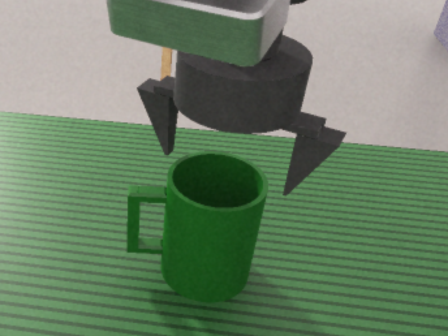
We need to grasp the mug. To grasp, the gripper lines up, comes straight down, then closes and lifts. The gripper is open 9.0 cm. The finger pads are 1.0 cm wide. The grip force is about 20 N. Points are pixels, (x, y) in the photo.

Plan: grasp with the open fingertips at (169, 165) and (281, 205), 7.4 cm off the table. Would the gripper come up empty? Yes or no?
No
